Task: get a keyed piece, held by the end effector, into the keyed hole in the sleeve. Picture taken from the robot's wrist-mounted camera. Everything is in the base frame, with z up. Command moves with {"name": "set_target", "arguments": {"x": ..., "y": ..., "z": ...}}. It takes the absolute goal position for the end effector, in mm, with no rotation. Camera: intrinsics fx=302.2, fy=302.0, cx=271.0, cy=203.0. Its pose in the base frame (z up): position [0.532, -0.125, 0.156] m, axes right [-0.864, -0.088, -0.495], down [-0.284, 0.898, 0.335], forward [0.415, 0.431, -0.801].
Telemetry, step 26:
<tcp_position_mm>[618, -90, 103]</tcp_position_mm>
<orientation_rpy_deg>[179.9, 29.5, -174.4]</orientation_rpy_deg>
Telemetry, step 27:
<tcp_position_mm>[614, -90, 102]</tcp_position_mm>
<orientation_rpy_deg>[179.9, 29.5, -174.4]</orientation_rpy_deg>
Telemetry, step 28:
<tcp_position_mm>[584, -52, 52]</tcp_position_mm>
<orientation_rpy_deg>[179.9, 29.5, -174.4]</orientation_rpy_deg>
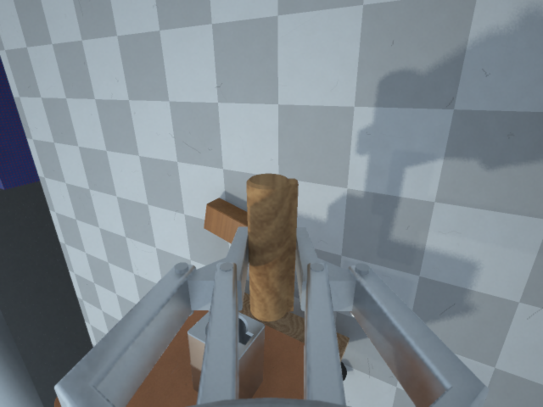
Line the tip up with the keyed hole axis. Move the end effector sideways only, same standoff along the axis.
{"name": "set_target", "arguments": {"x": 599, "y": -51, "z": 64}}
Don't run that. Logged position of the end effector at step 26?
[618, -90, 103]
